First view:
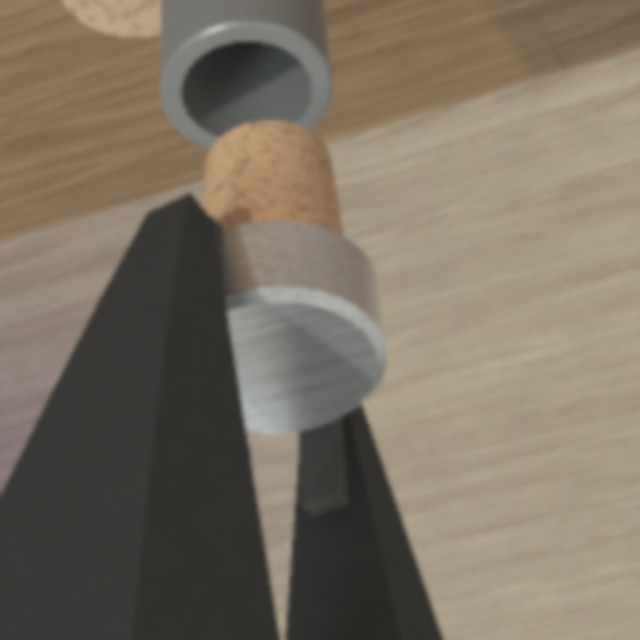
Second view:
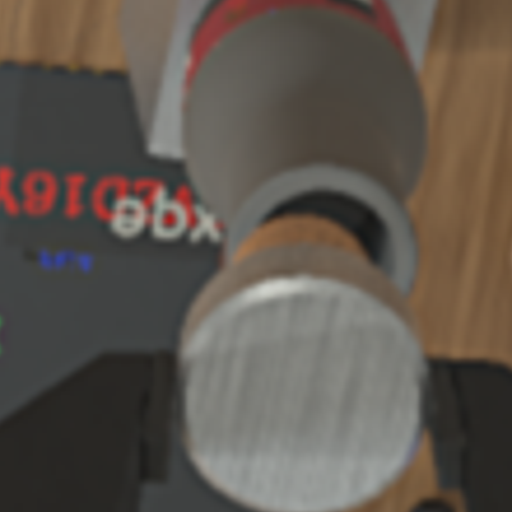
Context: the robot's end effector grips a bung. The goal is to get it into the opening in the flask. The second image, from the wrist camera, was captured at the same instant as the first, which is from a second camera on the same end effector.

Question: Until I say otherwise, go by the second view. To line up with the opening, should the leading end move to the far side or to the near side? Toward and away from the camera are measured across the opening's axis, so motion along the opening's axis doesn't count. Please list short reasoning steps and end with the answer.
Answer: The second view: leading end at (299, 283), opening at (322, 259)
The first view: leading end at (268, 169), opening at (246, 92)
Let g be the gap along the axis, d the offset away from the second view's camera, and s the offset to the right in the second view
s ≈ -2.6 mm
In the second view it looks 2.1 mm out along the axis: 0.34 g + 0.94 d + 0.02 s = 2.1
In the first view it looks 8.5 mm out along the axis: 0.65 g + 0.44 d + 0.62 s = 8.5
Solving: g = 18.5 mm, d = -4.4 mm
So: far side
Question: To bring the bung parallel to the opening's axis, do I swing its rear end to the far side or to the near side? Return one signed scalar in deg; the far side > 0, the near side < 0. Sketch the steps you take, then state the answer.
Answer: If it were straight, the bung would be seen about 20° from end-on
It's seen about 20° from end-on
Its rear end leans 20 - 20 = 0°
So: 0
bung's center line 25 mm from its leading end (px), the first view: (275, 340)
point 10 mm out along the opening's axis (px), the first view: (249, 149)
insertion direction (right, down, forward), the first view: [-0.04, -0.75, 0.66]
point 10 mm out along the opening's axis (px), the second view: (326, 292)
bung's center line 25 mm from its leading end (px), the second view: (302, 385)
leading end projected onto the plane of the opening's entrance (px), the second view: (293, 223)
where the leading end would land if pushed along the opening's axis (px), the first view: (262, 61)
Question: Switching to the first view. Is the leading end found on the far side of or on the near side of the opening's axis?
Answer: near side
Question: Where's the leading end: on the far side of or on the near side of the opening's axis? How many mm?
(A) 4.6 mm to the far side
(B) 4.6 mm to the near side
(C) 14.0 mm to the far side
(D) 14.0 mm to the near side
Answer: B
